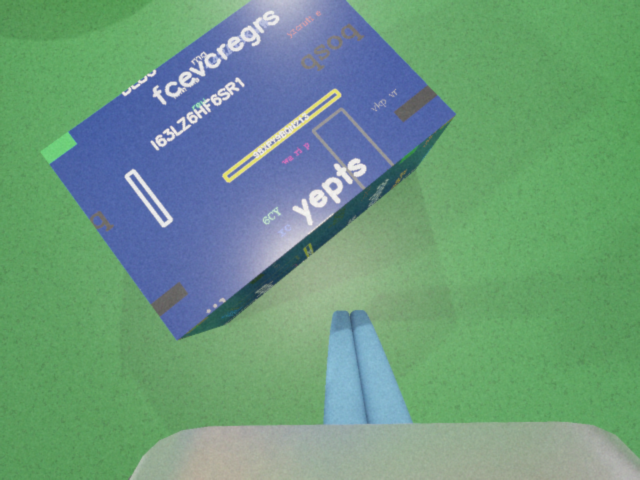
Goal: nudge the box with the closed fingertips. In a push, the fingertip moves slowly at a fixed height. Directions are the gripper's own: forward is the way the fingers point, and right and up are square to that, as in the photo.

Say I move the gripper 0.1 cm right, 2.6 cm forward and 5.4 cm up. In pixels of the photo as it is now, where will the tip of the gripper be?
(348, 184)

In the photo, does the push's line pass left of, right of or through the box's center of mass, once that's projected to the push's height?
Right of it

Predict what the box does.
It slides, and turns counterclockwise by about 20° (seen from above).

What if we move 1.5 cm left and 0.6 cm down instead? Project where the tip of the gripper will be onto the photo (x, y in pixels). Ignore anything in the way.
(315, 332)
